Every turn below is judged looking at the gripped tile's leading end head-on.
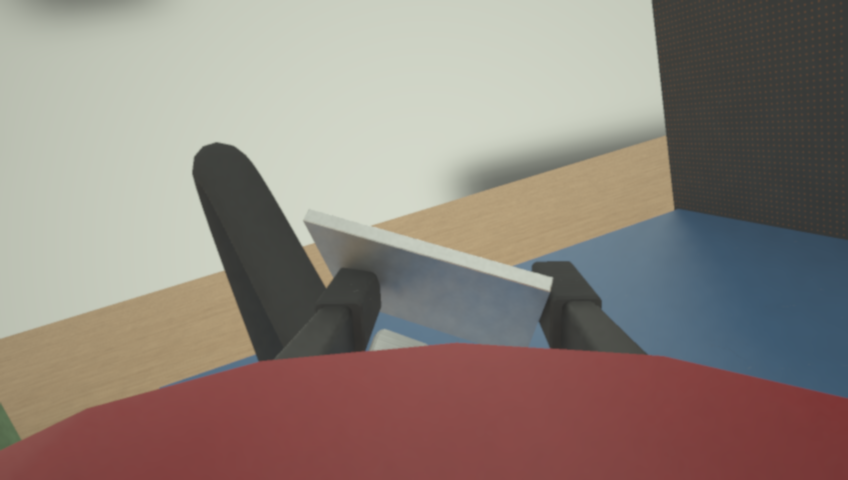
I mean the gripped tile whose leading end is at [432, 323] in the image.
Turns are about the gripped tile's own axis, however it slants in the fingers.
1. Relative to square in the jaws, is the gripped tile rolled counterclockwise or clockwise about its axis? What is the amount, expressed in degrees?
Counterclockwise, 20°
